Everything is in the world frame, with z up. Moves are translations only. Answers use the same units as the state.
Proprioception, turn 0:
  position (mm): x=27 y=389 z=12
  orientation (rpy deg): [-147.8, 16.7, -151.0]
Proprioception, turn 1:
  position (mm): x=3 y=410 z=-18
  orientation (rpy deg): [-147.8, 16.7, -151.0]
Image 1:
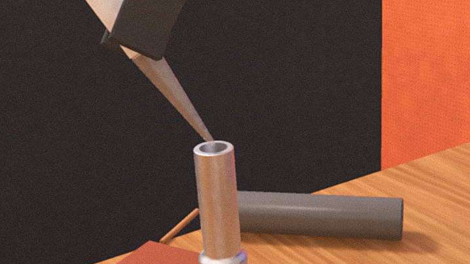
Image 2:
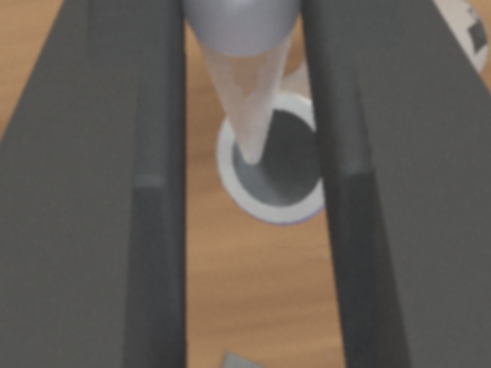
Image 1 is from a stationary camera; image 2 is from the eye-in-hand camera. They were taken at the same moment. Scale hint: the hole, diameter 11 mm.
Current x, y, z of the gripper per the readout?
x=3 y=410 z=-18
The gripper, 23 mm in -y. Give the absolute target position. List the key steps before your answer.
Now at x=3 y=410 z=-18
Move by x=0 y=-23 z=0
x: 3 + 0 = 3
y: 410 - 23 = 387
z: -18 + 0 = -18
Final answer: x=3 y=387 z=-18
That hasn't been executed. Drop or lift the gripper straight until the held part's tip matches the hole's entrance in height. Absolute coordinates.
x=3 y=410 z=-20
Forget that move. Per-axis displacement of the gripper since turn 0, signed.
x=-24 y=21 z=-30
